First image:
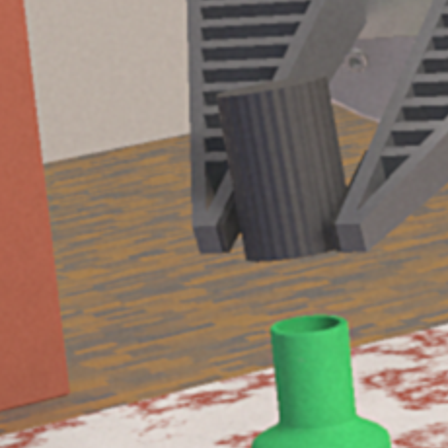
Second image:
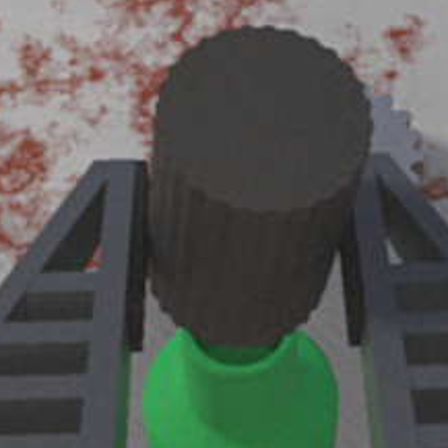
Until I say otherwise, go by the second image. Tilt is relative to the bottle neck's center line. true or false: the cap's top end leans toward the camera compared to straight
true

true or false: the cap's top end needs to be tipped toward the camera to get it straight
false

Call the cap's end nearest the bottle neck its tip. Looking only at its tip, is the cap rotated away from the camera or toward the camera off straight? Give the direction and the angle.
Away from the camera, 3°

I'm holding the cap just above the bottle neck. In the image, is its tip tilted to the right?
No

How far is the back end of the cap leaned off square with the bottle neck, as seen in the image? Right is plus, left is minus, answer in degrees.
6°
